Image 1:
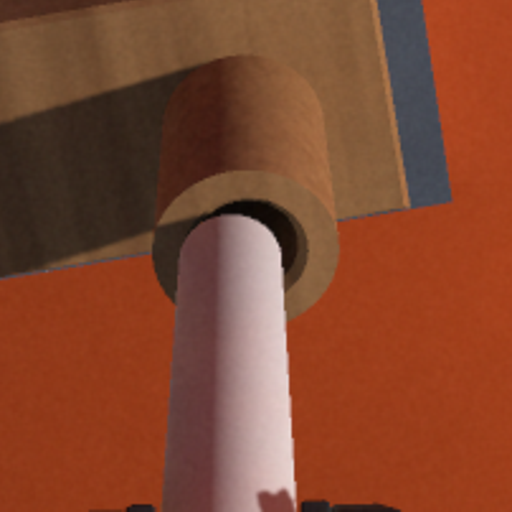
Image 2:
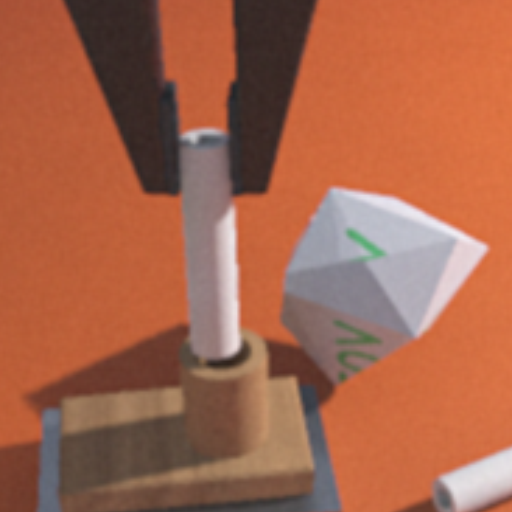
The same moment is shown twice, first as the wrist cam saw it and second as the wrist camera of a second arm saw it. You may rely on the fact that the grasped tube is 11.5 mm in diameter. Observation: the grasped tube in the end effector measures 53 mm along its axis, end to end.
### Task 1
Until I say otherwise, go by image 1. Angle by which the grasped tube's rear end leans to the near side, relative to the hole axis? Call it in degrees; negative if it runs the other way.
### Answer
+5
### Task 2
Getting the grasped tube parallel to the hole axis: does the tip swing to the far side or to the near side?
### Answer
near side
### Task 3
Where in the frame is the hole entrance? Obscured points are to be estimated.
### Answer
(245, 252)
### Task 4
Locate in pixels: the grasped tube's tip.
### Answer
(230, 261)
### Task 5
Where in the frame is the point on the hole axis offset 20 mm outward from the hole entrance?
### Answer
(248, 383)
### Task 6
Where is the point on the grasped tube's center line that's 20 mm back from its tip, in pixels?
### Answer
(229, 380)
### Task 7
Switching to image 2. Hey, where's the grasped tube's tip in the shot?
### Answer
(215, 345)
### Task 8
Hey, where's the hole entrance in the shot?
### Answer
(222, 351)
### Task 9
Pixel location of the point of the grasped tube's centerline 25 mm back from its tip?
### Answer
(210, 253)
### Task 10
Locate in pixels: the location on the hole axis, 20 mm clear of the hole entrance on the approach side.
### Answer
(218, 282)
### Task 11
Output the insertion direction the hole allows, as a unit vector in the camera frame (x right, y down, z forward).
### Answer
[0.01, 0.70, 0.72]
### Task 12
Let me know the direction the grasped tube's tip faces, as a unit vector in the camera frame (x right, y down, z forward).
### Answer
[0.01, 0.76, 0.65]
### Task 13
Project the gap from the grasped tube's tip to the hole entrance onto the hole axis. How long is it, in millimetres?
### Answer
1.7 mm
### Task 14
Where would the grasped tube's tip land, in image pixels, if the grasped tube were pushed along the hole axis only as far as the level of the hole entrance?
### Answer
(215, 351)
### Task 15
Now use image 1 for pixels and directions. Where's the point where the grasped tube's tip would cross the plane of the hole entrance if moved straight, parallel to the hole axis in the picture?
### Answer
(230, 251)
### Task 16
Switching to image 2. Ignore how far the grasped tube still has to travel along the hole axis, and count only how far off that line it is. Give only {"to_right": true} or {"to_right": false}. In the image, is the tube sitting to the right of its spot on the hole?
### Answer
{"to_right": false}
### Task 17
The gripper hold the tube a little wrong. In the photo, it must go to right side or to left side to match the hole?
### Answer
Right side
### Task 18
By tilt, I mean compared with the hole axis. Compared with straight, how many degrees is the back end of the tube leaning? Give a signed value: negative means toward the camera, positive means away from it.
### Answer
+5°
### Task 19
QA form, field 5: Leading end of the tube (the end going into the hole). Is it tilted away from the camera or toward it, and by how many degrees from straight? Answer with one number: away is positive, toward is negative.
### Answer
-5°
